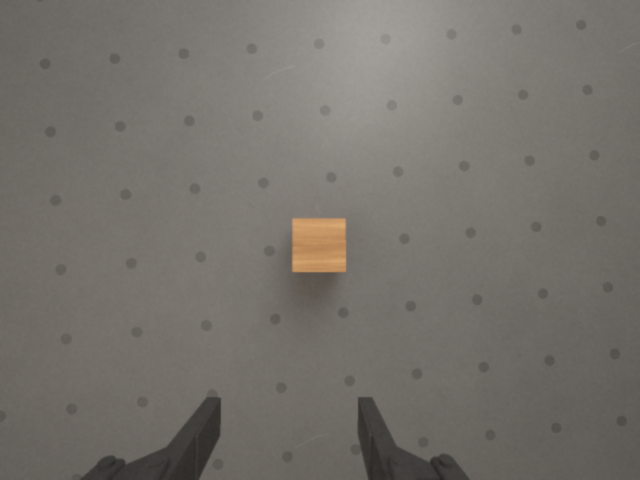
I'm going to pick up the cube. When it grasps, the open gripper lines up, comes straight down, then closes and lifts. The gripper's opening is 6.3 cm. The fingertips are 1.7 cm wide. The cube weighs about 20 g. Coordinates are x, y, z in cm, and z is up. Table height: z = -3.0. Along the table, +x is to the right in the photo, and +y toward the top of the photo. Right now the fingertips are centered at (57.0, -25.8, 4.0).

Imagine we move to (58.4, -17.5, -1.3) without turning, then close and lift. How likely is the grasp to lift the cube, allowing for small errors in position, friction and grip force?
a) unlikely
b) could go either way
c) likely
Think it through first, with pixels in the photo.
Open fingertips: (270, 237) and (366, 238)
Their height above the table: 1.7 cm
Way in: clear.
The fingers overlap it by 1.5 cm from their tips.
Width at the pads: 3.1 cm
Once gripped, the pads press on it head-on.
Weight: about 20 g
Center of mass: (318, 245), 0.5 cm horizontally from the middle of where it's gripped
The pads can hold that.
Answer: c
